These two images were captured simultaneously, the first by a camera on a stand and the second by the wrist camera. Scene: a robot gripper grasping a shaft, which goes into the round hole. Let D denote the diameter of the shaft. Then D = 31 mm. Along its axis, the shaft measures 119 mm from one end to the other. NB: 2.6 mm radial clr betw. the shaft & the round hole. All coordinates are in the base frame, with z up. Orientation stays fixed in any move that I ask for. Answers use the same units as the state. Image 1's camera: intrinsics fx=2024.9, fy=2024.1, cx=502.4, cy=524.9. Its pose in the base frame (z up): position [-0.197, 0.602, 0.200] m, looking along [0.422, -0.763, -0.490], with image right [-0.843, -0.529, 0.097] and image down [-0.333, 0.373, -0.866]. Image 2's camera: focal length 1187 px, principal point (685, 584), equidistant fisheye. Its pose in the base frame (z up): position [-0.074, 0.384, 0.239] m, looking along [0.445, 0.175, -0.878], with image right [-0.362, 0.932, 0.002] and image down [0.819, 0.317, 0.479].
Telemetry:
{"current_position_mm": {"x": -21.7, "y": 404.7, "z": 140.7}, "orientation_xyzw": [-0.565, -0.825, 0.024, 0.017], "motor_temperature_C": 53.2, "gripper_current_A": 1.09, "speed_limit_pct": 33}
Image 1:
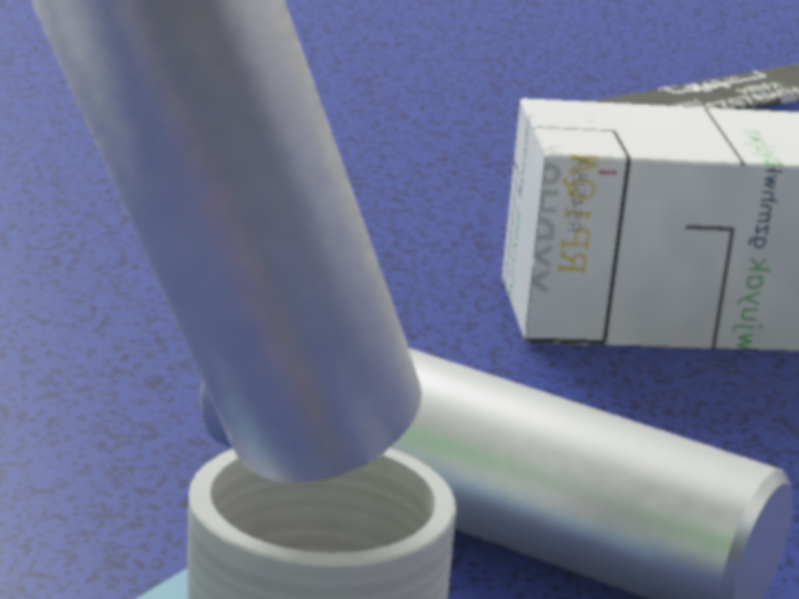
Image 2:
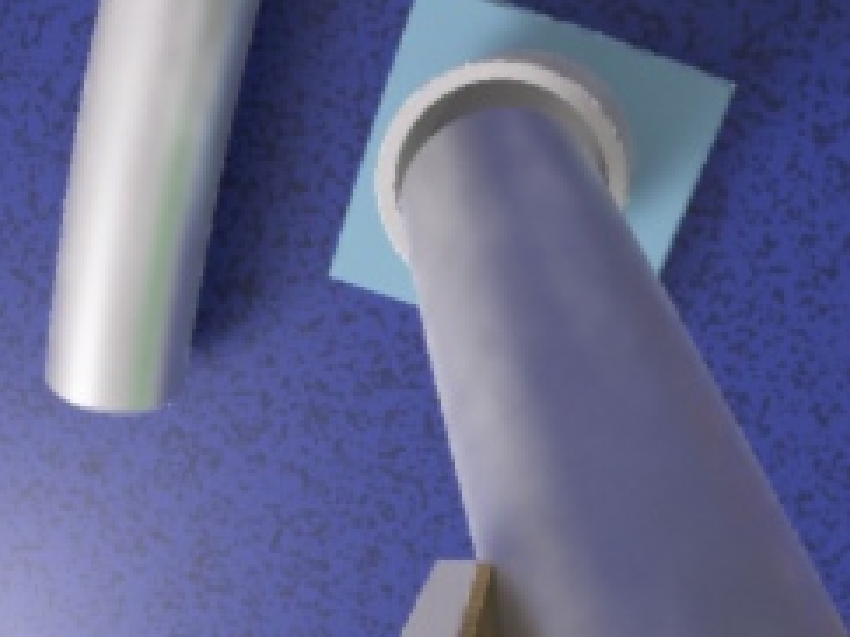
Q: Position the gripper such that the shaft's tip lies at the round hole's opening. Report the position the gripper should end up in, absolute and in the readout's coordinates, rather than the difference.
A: {"x": -20.3, "y": 403.3, "z": 126.6}

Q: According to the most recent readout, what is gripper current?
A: 1.09 A
